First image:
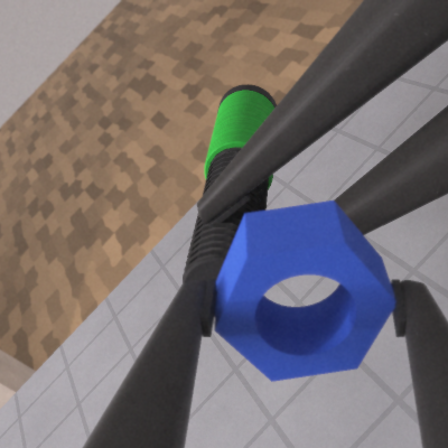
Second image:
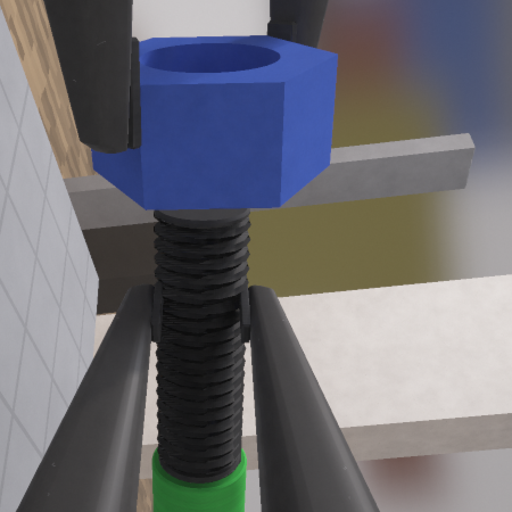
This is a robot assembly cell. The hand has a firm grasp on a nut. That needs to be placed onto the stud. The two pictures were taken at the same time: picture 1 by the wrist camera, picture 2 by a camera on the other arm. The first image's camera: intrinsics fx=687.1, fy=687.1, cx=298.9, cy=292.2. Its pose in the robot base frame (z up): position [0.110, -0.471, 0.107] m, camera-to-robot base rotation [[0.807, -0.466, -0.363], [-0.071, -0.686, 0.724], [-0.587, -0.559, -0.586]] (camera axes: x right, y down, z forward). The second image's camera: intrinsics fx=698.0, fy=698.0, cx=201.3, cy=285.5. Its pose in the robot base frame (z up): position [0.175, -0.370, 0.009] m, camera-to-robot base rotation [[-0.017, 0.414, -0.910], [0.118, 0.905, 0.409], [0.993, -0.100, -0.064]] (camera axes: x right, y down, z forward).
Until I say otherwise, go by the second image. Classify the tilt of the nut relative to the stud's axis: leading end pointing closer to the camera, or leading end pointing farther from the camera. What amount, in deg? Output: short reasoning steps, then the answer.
If it were straight, the nut would be seen about 75° from end-on
It's seen about 70° from end-on
Its back end leans 75 - 70 = 5° closer to the camera, so its leading end points farther from the camera
So: 5° farther
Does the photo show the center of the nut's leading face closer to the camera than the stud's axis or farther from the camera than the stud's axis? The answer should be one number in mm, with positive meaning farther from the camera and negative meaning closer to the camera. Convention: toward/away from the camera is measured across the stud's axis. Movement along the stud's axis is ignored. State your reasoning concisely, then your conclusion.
The second image: leading end at [211, 168], stud at [202, 205]
The first image: leading end at [298, 269], stud at [220, 290]
Let g be the gap along the axis, d the offset away from the second image's camera, and s the offset to the right in the second image
s ≈ 1.8 mm
In the second image it looks 6.9 mm out along the axis: 0.95 g + 0.31 d = 6.9
In the first image it looks 19.5 mm across the axis (right is positive): -0.67 d - 0.74 s = 19.5
Solving: g = 17.4 mm, d = -31.1 mm
So: -31.1
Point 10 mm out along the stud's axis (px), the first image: [216, 311]
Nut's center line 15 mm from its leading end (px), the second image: [210, 88]
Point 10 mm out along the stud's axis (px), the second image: [202, 164]
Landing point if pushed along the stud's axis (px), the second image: [209, 254]
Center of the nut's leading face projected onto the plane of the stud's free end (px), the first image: [299, 234]
